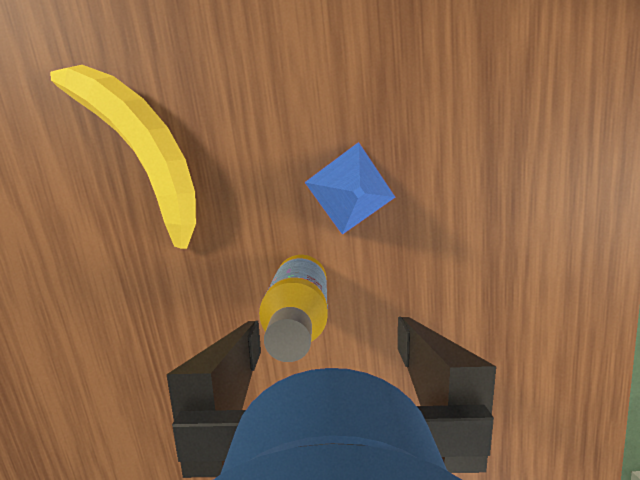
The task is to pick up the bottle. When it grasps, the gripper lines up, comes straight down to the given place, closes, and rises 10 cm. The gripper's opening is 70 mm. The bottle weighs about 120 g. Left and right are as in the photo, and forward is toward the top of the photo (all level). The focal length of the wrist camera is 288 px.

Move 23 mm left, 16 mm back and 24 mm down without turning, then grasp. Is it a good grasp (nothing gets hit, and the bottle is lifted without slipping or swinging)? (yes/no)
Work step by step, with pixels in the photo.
Open fingertips: (231, 340) and (347, 337)
Their height above the table: 109 mm
Way in: clear.
The fingers overlap it by 3 mm from their tips.
Width at the pads: 27 mm
Once gripped, the pads press on it head-on.
Weight: about 120 g
Center of mass: (297, 298), 1 mm horizontally from the middle of where it's gripped
The pads can hold that.
Answer: yes

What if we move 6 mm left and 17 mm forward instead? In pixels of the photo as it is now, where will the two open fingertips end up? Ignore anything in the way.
(245, 304) and (386, 300)

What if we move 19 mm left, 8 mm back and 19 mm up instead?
(209, 374) and (364, 370)

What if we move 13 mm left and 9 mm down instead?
(240, 327) and (369, 323)

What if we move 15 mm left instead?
(230, 336) and (367, 332)

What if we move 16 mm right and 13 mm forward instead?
(290, 312) and (431, 308)

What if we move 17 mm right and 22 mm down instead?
(296, 317) and (417, 313)

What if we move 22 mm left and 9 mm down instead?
(223, 327) and (352, 323)

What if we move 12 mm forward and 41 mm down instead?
(273, 286) and (382, 282)
